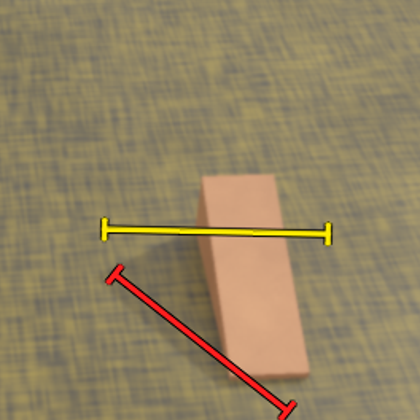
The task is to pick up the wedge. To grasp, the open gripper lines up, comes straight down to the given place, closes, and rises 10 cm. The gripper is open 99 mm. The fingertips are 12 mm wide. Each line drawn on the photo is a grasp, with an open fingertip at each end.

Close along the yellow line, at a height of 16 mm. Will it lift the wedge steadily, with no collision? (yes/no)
yes
